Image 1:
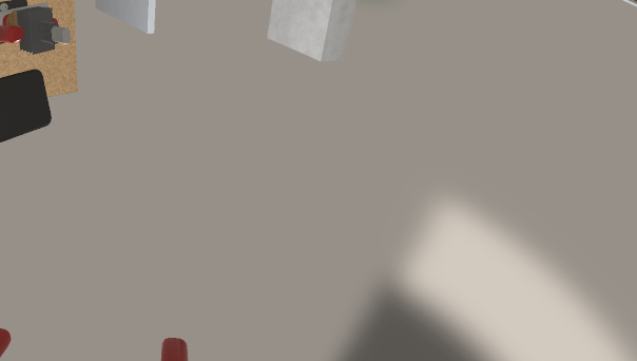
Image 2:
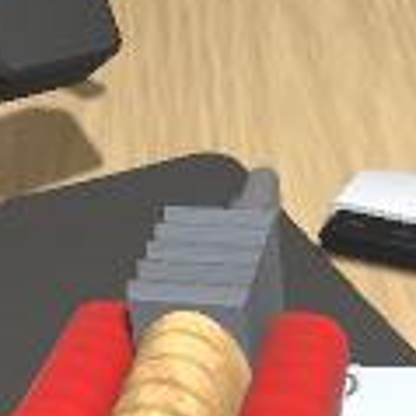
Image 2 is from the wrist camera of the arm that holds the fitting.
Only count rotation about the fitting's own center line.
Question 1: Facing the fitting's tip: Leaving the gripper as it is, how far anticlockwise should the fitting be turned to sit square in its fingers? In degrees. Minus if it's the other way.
0
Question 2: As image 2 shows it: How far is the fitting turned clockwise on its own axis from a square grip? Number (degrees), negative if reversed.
0
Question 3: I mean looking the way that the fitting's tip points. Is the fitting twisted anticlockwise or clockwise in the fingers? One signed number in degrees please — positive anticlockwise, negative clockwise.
0
